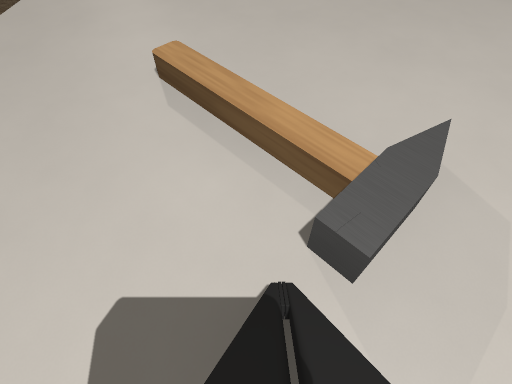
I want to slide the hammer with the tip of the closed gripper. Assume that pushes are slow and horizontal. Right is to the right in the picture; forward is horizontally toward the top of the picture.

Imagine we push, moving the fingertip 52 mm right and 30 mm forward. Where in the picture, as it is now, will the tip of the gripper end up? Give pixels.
(388, 224)

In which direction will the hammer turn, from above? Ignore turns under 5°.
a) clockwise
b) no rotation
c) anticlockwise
c

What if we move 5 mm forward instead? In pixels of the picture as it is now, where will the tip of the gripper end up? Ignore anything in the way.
(280, 276)
